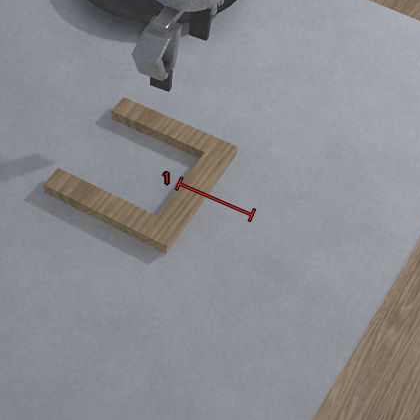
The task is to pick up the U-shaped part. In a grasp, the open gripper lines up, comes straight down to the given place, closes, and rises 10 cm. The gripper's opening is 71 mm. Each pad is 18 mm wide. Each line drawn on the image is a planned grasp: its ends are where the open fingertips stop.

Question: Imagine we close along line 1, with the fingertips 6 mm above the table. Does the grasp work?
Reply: Yes
